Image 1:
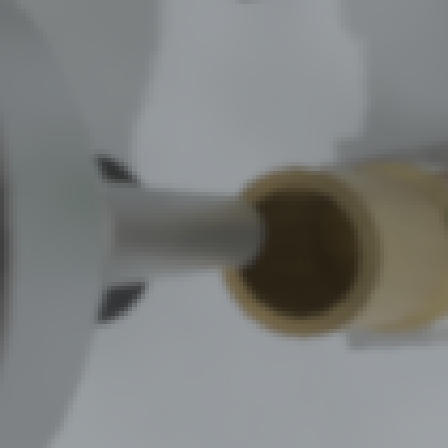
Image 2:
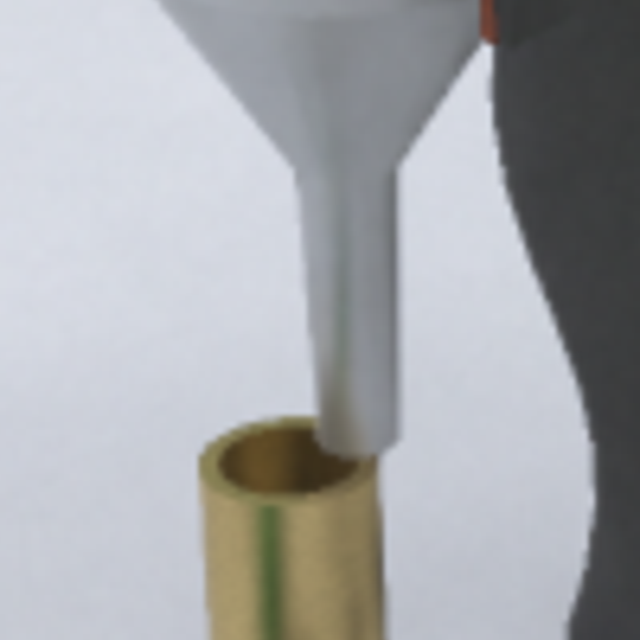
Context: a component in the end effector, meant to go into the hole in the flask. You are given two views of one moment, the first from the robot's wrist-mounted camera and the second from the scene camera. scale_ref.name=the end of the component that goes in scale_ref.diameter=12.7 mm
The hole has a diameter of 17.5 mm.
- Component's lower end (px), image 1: (228, 231)
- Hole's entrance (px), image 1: (295, 252)
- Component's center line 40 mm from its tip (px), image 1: (53, 235)
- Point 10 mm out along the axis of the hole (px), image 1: (260, 254)
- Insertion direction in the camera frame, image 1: [0.66, 0.04, 0.75]
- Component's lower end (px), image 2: (358, 437)
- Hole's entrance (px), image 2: (289, 460)
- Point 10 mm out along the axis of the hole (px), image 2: (285, 389)
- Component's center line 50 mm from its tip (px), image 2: (342, 71)
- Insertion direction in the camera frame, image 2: [0.03, 0.91, 0.40]
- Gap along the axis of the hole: 0.1 mm
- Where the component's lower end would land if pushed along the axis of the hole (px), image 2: (358, 438)
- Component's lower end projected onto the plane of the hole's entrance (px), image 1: (228, 231)
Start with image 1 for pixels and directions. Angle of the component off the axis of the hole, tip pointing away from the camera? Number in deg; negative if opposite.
0
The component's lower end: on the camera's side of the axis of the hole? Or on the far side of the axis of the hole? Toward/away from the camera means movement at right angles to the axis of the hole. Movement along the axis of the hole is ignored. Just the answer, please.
Far side
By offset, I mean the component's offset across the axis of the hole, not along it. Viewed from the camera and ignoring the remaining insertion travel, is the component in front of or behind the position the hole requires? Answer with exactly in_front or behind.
behind
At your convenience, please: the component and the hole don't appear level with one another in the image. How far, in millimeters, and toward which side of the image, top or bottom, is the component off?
Toward the top, 3.1 mm
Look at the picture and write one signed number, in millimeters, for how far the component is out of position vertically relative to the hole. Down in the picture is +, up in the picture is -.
-3.1 mm
